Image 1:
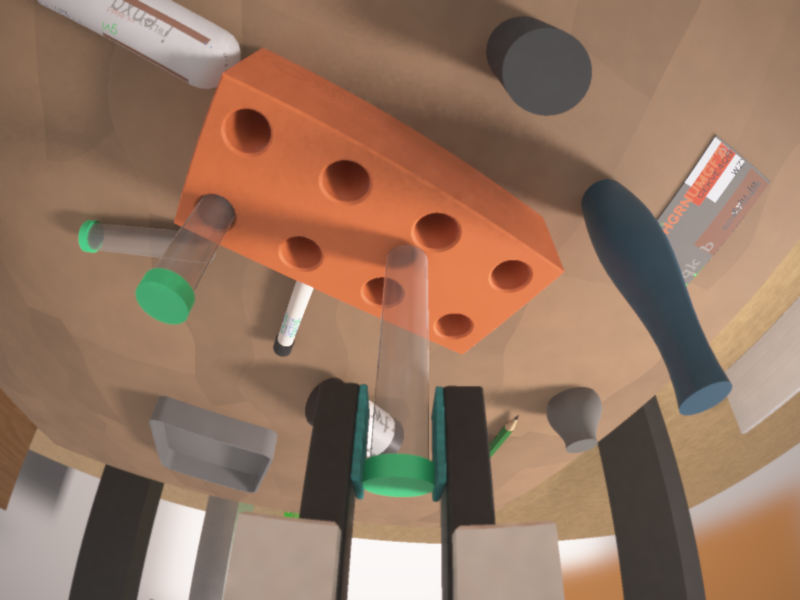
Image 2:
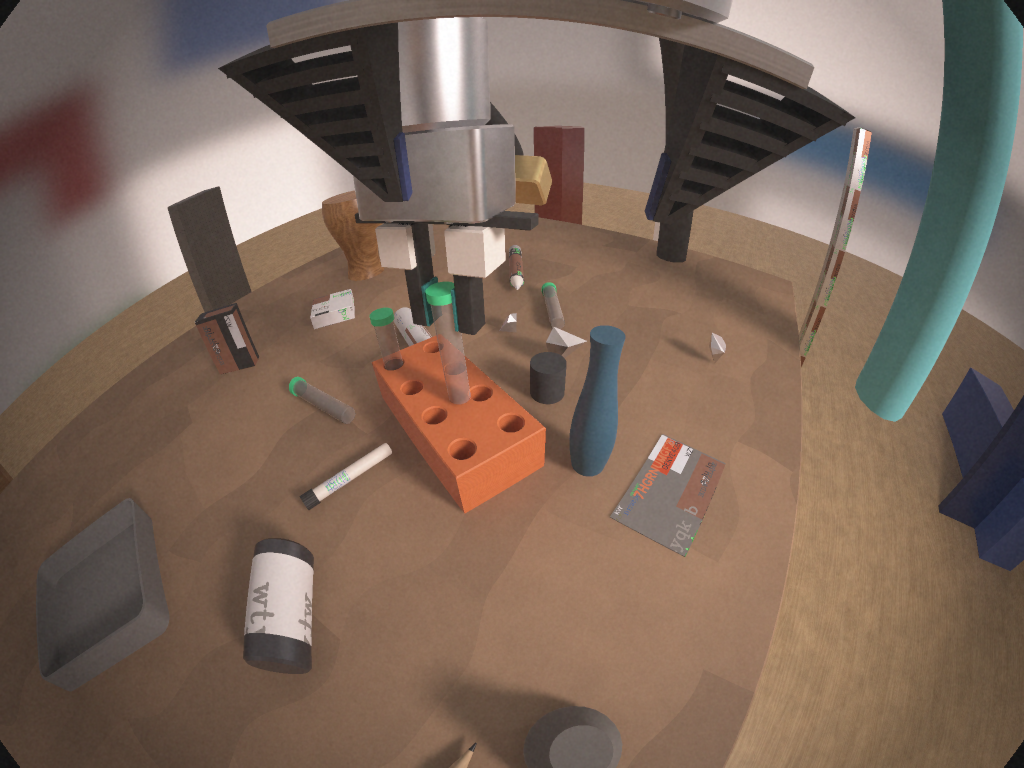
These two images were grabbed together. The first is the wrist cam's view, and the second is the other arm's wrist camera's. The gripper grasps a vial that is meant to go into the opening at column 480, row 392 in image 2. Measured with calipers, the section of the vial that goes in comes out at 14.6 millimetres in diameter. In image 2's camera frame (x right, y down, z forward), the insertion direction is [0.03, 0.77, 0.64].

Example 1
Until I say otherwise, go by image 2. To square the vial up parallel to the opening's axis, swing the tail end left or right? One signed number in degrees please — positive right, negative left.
1
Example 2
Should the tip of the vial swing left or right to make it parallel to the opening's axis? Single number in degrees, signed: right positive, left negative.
-1
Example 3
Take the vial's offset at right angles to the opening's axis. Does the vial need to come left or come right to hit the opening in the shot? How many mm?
Right, 14 mm
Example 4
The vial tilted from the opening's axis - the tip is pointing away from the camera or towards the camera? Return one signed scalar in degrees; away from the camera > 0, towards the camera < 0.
1
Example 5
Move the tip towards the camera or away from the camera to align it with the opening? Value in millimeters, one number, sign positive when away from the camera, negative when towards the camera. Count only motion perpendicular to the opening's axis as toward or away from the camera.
4
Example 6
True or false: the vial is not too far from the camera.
True
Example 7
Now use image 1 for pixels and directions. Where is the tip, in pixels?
[406, 258]
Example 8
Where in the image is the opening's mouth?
[436, 233]
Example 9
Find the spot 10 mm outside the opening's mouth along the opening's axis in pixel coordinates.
[437, 251]
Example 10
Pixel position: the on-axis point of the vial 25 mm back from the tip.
[404, 311]
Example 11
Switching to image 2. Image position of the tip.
[459, 397]
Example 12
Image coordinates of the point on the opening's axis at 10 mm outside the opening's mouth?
[479, 381]
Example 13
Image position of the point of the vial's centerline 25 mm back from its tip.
[454, 368]
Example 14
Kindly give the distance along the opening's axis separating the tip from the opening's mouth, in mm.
2
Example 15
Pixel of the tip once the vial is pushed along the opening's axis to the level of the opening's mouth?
[460, 399]
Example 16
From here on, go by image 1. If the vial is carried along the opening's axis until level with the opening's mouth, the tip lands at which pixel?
[406, 256]
